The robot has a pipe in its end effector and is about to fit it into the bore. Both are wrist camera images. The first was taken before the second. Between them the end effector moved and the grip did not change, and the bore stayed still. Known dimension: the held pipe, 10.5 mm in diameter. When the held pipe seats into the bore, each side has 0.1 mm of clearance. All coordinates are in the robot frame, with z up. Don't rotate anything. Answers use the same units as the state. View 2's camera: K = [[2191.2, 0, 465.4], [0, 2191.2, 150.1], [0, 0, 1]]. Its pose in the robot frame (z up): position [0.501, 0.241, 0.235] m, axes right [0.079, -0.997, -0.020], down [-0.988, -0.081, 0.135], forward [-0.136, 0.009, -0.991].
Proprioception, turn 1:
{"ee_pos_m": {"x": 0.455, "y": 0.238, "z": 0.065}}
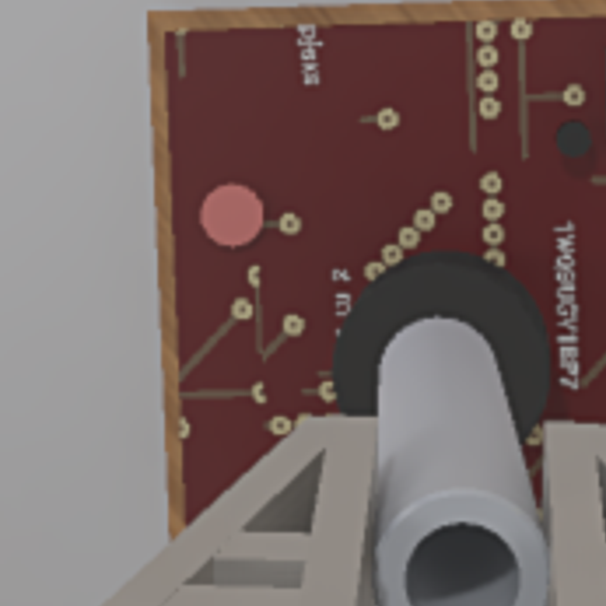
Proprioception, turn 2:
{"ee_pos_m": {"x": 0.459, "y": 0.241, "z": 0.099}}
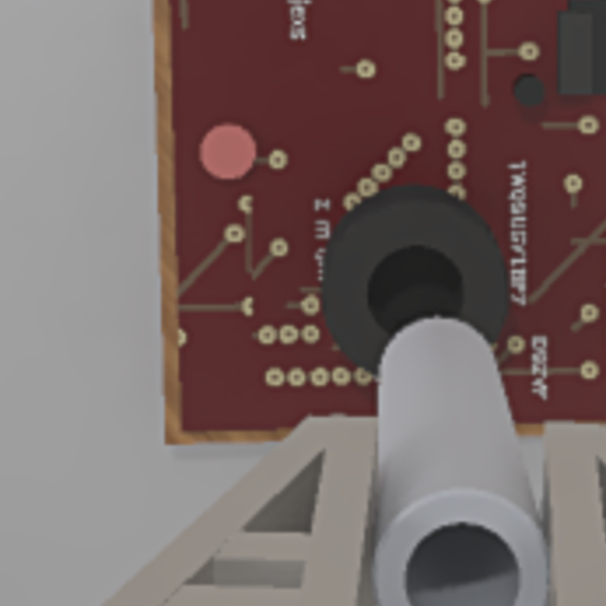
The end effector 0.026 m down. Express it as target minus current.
{"x": 0.000, "y": 0.000, "z": -0.026}
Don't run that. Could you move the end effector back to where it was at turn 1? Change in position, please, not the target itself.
{"x": -0.004, "y": -0.003, "z": -0.034}
